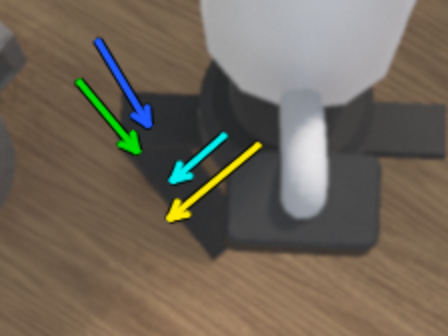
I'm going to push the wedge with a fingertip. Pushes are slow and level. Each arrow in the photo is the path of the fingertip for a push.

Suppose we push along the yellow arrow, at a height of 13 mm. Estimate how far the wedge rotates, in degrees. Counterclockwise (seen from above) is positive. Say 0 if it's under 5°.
-50

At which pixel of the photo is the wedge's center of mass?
(171, 169)

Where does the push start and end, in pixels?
From (258, 145) to (170, 218)
